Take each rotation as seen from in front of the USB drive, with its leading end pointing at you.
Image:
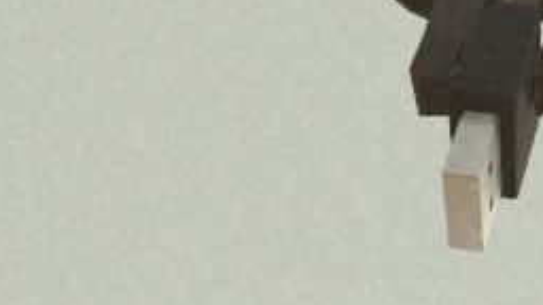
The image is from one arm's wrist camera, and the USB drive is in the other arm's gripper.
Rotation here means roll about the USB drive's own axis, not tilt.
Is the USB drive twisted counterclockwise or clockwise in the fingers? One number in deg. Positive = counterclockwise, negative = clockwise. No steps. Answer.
-9.3
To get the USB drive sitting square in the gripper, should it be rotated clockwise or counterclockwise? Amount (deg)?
Counterclockwise, 9.3°
